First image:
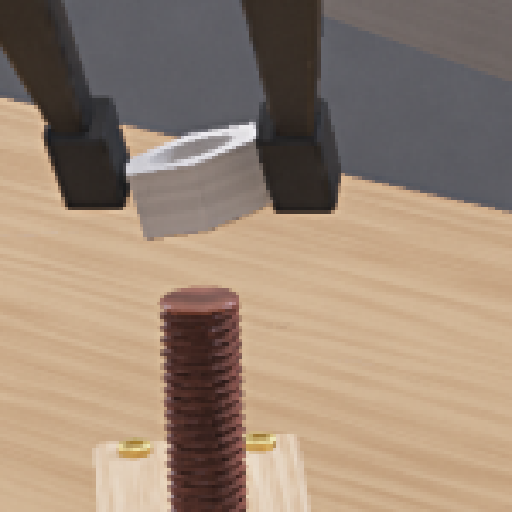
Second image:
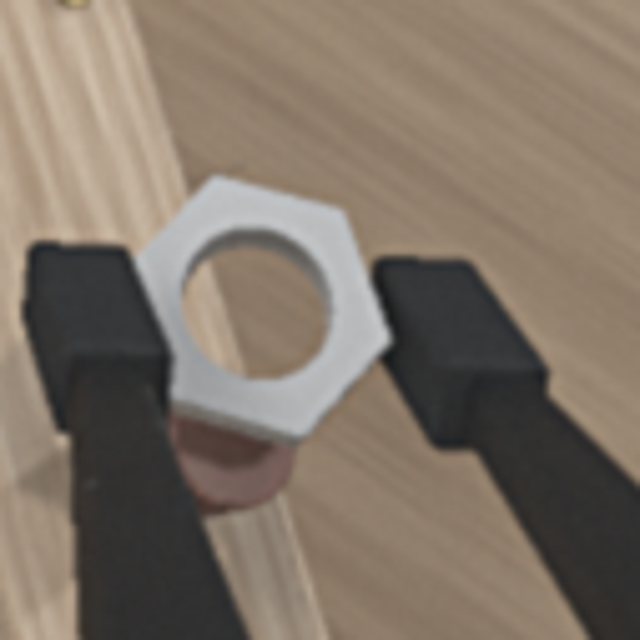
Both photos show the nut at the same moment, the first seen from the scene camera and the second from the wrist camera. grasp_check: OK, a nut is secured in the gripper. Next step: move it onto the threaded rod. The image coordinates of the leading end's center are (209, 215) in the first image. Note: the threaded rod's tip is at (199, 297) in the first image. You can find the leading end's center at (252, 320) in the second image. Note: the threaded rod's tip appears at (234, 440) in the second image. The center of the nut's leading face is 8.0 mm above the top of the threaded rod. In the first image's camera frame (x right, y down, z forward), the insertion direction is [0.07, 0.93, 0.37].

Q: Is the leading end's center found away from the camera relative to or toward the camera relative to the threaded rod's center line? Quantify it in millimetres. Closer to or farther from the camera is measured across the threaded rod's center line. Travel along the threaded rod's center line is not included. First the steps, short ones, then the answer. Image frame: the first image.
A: The first image: leading end at (209, 215), threaded rod at (199, 297)
The second image: leading end at (252, 320), threaded rod at (234, 440)
Let g be the gap along the axis, d the offset away from the first image's camera, and s the offset to the right in the first image
s ≈ 1.6 mm
In the first image it looks 9.9 mm out along the axis: 0.95 g + 0.3 d = 9.9
In the second image it looks -7.5 mm across the axis (down is positive): -1.0 d + 0.07 s = -7.5
Solving: g = 8.0 mm, d = 7.6 mm
So: away, 7.6 mm
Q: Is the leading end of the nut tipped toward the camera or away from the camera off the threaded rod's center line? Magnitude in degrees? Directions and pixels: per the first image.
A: toward, 4 degrees
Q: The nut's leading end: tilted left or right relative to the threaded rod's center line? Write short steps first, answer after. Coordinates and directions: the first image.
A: Leading end at (209, 215)
10 mm back along its center line: (187, 137)
If it were straight, that would be at (206, 135)
The difference has a component of 18.9 px left
At about 8.35 px/mm, that's 18.9 / 8.35 = 2.3 mm
Its rear end leans asin(2.3 / 10) = 13° that way, so its leading end points right
So: right
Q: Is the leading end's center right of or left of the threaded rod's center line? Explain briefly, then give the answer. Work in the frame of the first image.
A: Leading end at (209, 215), threaded rod at (199, 297)
Gap along the axis ≈ 8.0 mm
Pushed straight on, it lands at (211, 278)
Its miss has a component of 13.3 px right
Scale that way ≈ 8.31 px/mm
Offset = 13.3 / 8.31 = 1.6 mm
So: right
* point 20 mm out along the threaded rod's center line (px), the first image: (192, 136)
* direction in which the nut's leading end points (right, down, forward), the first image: [0.29, 0.92, 0.28]
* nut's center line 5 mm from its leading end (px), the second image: (255, 309)
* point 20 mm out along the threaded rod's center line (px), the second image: (313, 416)
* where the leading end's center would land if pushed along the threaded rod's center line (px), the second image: (224, 333)
